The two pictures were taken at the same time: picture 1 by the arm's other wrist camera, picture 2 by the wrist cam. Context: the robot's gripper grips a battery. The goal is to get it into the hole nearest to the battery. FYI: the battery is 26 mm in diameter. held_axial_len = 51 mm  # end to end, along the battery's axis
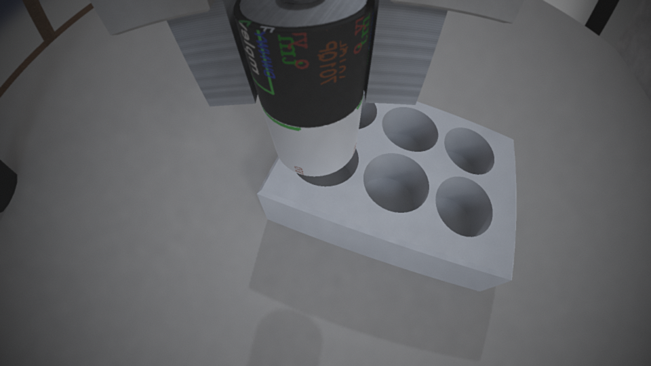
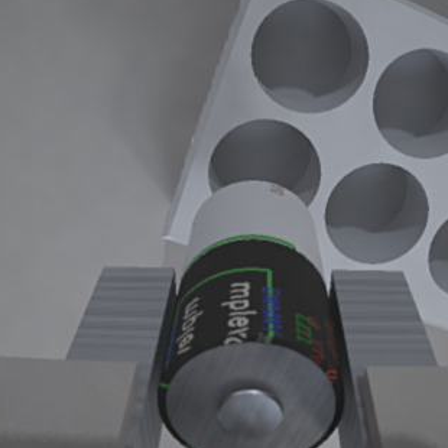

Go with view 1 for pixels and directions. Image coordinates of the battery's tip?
(315, 140)

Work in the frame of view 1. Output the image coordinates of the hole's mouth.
(325, 157)

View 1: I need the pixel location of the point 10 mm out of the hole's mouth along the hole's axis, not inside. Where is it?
(325, 141)

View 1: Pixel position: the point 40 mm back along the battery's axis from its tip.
(306, 35)

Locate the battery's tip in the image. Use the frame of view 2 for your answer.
(253, 237)

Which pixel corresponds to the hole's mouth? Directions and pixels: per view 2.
(264, 174)

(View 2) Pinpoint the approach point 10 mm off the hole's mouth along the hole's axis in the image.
(267, 187)

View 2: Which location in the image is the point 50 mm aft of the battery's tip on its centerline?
(250, 409)

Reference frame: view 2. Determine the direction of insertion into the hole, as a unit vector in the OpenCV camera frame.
[0.02, -0.46, 0.89]

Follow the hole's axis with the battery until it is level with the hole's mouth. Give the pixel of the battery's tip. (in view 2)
(250, 205)

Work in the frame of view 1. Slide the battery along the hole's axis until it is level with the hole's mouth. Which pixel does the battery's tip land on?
(315, 173)

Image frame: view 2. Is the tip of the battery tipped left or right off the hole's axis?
Right

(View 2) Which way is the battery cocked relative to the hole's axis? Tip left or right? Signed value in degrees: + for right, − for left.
+3

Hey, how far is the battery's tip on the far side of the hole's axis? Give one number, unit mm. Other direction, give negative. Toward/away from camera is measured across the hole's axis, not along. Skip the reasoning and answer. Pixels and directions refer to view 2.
+7.2

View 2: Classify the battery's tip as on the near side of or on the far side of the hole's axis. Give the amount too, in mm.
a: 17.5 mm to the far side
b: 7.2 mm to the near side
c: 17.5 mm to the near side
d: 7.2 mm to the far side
d

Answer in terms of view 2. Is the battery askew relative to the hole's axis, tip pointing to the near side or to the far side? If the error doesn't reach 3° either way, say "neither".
Near side

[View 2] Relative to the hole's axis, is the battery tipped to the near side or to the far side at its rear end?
Far side

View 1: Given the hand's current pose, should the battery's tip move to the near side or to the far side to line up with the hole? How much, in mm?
Far side, 7.7 mm

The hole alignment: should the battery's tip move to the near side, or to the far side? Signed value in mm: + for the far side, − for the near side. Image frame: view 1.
+7.7
